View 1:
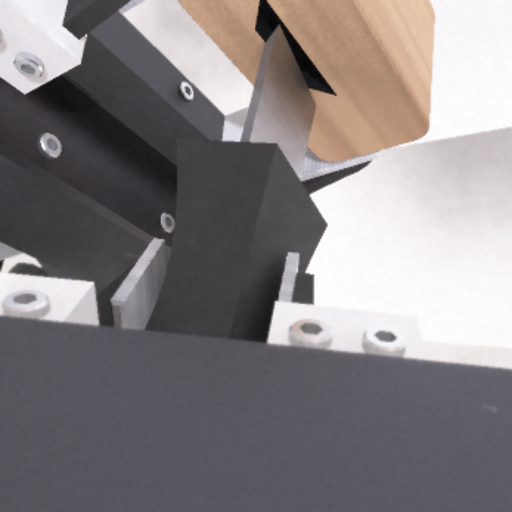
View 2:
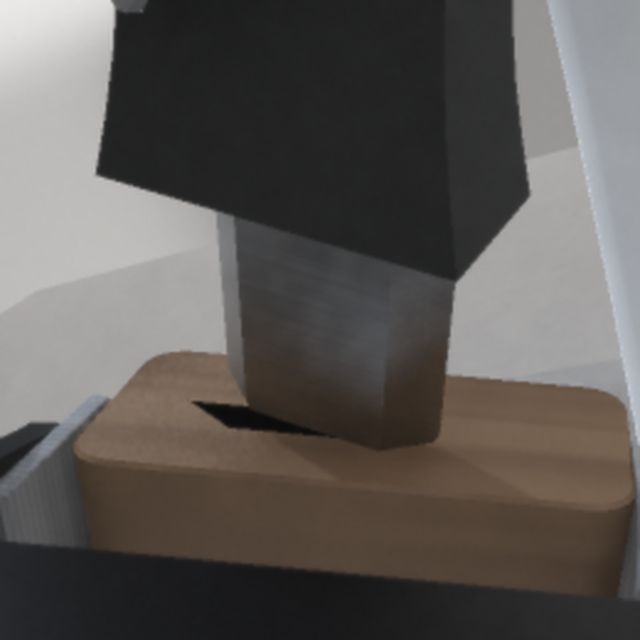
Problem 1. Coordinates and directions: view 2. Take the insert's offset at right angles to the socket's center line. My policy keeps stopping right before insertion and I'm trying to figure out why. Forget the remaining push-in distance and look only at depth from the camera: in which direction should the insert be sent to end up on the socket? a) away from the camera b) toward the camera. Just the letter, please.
a
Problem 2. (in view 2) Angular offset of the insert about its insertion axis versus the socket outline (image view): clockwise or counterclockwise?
clockwise
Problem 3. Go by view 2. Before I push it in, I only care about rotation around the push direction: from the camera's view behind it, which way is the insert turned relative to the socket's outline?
Clockwise
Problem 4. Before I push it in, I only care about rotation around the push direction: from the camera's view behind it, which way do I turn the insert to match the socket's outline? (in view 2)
Counterclockwise
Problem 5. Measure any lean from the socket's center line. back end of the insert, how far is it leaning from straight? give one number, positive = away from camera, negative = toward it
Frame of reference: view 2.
-10.4°
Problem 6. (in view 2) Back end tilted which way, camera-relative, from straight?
Toward the camera.
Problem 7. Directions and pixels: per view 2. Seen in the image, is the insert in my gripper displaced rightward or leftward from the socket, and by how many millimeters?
Rightward, 1.2 mm
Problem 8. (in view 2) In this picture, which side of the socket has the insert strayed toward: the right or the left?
It has strayed toward the right.
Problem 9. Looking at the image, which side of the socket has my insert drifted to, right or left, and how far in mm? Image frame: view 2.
Right, 1.2 mm
